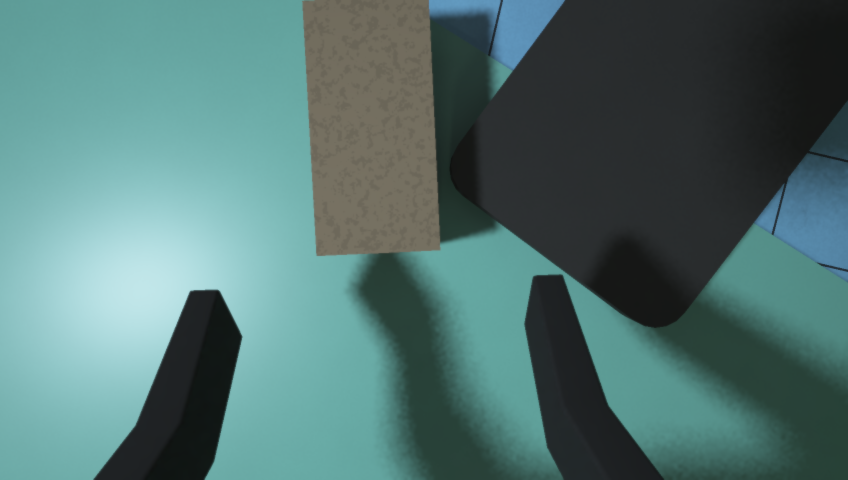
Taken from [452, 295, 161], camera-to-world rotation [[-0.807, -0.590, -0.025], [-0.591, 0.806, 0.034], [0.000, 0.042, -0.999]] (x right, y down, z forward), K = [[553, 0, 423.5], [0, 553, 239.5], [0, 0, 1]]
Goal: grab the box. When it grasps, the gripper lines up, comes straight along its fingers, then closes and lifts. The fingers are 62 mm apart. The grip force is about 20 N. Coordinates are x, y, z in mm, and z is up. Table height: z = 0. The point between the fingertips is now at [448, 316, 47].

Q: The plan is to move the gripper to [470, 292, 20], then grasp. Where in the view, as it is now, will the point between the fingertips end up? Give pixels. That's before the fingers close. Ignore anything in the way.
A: [373, 166]

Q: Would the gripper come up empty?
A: No

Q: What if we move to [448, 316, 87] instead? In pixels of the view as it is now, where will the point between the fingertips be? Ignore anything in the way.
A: [356, 358]

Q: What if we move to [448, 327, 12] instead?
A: [365, 320]

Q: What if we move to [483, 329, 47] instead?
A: [205, 262]

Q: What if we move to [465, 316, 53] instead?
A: [307, 263]

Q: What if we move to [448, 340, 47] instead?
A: [311, 401]

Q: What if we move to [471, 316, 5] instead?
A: [325, 236]

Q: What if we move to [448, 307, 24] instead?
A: [408, 264]
